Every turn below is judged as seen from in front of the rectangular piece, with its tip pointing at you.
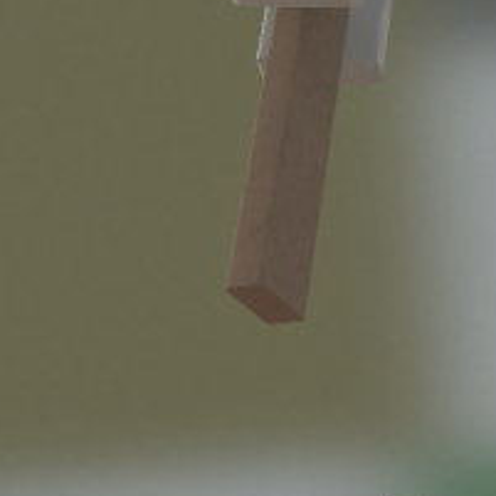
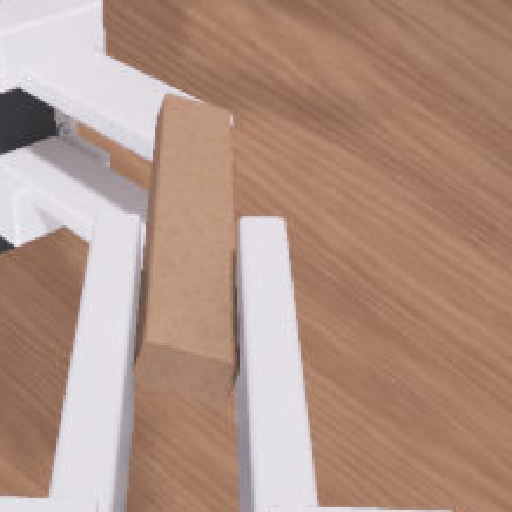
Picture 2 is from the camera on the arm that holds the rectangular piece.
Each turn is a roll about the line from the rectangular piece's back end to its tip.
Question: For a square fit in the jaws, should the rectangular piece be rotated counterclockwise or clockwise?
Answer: Clockwise
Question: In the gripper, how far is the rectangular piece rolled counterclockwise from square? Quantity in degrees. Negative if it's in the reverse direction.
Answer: 17
